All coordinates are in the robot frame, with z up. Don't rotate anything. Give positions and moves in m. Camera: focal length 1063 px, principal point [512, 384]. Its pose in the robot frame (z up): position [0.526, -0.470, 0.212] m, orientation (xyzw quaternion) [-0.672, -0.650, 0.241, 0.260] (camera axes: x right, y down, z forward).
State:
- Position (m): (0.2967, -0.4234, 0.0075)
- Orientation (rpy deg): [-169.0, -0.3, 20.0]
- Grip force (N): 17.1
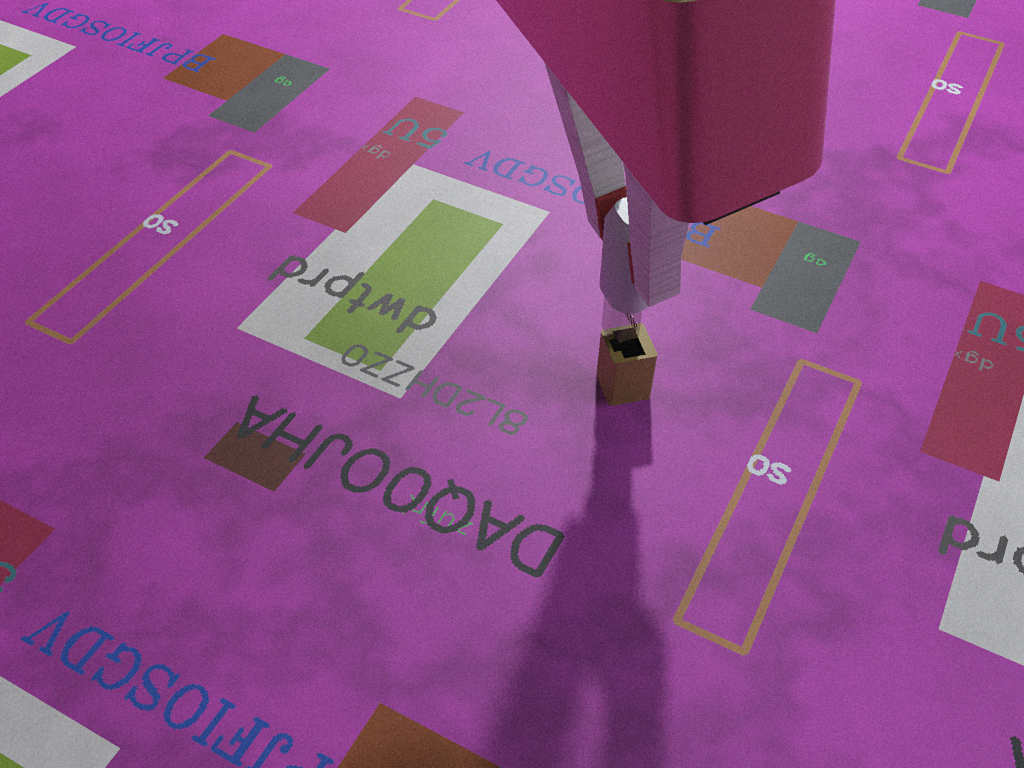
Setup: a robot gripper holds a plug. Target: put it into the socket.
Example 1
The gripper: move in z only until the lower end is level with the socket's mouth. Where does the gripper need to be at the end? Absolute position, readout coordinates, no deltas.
(0.2967, -0.4234, 0.0042)
